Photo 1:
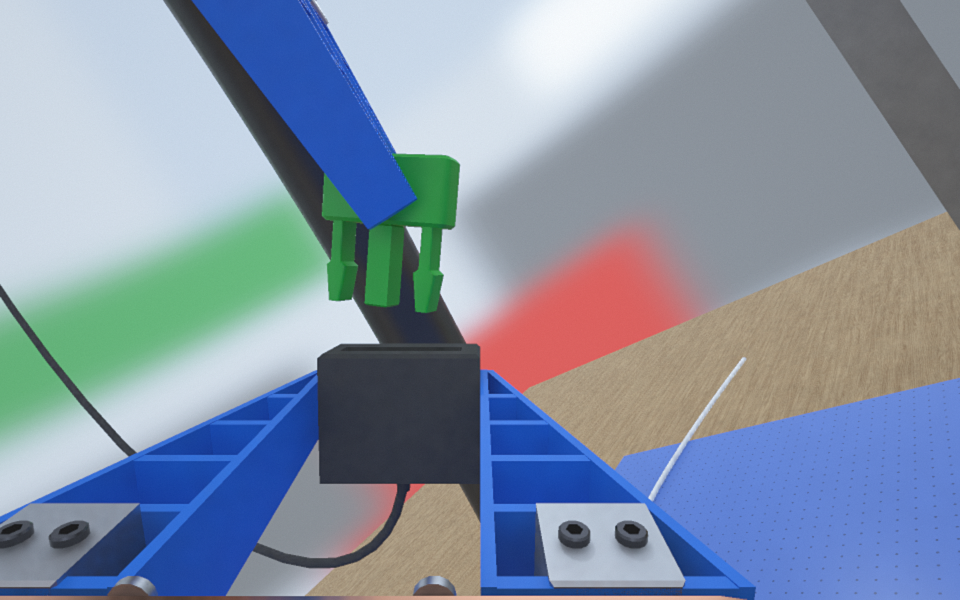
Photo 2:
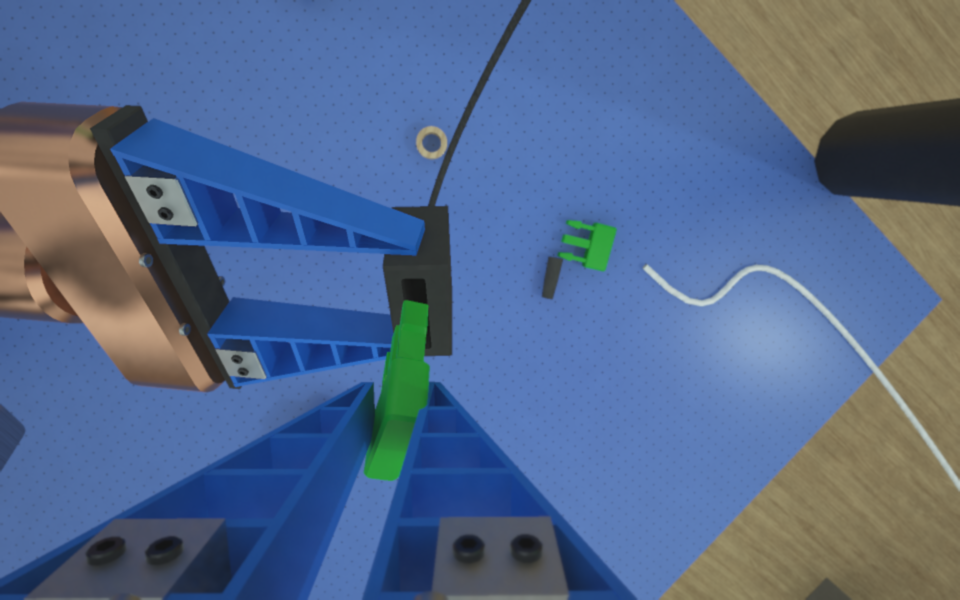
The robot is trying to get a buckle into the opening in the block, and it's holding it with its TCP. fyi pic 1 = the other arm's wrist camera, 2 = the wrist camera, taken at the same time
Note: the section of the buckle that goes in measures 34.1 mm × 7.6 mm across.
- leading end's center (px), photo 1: (382, 305)
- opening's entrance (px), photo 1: (402, 348)
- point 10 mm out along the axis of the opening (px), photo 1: (402, 314)
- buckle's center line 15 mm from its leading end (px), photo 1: (385, 252)
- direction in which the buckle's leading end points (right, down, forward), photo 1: [-0.09, 0.99, 0.09]
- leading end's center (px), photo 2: (405, 332)
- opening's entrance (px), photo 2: (417, 316)
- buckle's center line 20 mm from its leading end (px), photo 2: (399, 385)
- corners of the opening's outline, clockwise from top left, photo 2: (400, 278), (425, 278), (431, 348), (410, 349)
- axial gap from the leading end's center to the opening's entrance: 13 mm
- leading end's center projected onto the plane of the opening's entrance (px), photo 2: (408, 305)
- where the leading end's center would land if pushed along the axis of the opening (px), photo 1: (382, 350)
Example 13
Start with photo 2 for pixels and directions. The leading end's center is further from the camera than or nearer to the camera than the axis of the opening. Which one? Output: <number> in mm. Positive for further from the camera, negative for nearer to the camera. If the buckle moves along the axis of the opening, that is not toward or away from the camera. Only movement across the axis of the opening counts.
-5
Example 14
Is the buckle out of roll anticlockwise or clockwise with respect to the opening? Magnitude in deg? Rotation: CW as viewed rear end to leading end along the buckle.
18° clockwise
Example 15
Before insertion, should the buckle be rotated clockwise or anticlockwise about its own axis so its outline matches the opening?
anticlockwise
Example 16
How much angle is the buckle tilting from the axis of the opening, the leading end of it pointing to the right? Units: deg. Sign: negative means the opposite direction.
+1
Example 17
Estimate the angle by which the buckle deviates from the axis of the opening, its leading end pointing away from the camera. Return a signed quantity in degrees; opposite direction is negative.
-5
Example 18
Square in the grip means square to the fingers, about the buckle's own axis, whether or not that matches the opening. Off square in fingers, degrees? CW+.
+18°
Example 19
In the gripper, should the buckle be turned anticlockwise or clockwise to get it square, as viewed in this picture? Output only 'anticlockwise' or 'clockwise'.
anticlockwise
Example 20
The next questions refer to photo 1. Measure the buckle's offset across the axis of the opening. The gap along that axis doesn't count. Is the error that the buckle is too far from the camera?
No
